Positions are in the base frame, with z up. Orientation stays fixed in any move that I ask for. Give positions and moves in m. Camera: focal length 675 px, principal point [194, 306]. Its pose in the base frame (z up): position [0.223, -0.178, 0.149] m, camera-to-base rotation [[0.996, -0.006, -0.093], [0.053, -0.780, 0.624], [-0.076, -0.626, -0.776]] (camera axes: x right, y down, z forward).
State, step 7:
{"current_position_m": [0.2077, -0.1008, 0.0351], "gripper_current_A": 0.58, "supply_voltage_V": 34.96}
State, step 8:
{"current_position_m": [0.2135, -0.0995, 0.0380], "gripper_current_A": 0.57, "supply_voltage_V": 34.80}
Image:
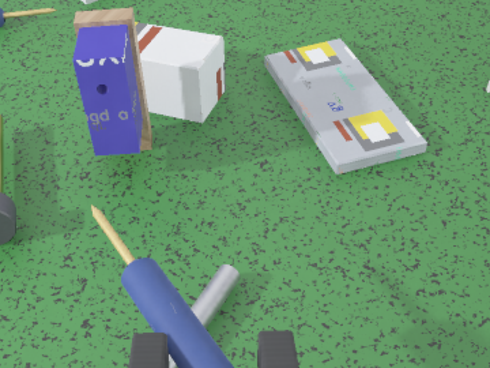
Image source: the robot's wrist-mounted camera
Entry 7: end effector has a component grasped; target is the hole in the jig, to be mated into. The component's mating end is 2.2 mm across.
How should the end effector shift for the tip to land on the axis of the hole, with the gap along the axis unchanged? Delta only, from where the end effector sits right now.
[-0.0027, -0.0001, -0.0033]
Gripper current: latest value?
0.57 A
